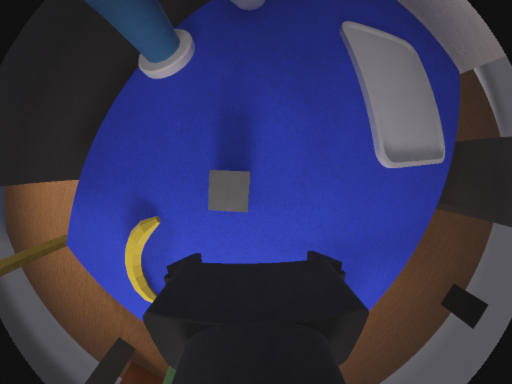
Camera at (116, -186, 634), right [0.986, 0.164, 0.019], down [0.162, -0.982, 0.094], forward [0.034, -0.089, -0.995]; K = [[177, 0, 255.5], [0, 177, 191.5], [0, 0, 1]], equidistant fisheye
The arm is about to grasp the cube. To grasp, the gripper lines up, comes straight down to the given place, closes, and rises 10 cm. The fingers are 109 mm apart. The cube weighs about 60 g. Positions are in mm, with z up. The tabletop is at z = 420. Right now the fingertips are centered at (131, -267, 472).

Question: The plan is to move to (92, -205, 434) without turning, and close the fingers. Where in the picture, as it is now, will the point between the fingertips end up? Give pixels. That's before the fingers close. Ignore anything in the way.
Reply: (229, 188)

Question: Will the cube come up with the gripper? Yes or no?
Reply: Yes
